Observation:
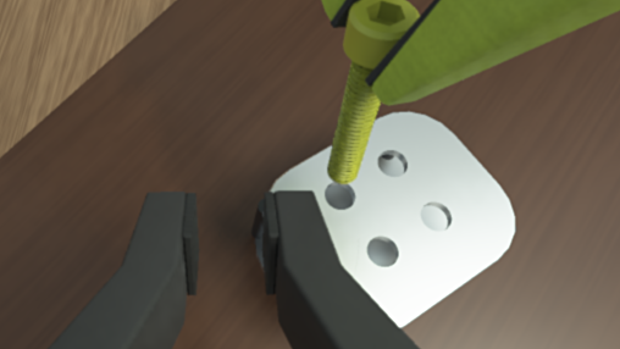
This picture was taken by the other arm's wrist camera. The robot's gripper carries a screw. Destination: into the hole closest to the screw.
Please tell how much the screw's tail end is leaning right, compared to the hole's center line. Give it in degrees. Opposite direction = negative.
-4
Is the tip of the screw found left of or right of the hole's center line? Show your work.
Bottom at (342, 172), hole at (340, 195)
Gap along the axis ≈ 20.1 mm
Pushed straight in, it lands at (325, 200)
Its miss has a component of 15.5 px left
Scale that way ≈ 3.38 px/mm
Offset = 15.5 / 3.38 = 4.6 mm
Answer: Left
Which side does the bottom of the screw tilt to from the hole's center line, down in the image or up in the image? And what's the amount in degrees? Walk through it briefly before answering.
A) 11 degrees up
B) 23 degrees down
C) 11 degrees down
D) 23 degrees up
Bottom at (342, 172)
30 mm back along its center line: (365, 87)
If it were straight, that would be at (378, 110)
The difference has a component of 25.1 px up in the image
At about 4.24 px/mm, that's 25.1 / 4.24 = 5.9 mm
Its tail end leans asin(5.9 / 30) = 11° that way, so its bottom points down in the image
Answer: C
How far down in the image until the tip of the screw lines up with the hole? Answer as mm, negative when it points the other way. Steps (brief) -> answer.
Bottom at (342, 172), hole at (340, 195)
Gap along the axis ≈ 20.1 mm
Pushed straight in, it lands at (325, 200)
Its miss has a component of 5.5 px down in the image
Scale that way ≈ 3.18 px/mm
Offset = 5.5 / 3.18 = 1.7 mm
Answer: -1.7
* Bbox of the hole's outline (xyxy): [324, 181, 355, 210]
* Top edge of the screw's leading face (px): (340, 160)
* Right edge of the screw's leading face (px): (357, 172)
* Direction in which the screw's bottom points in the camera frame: [0.04, 0.55, 0.83]
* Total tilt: 12 degrees
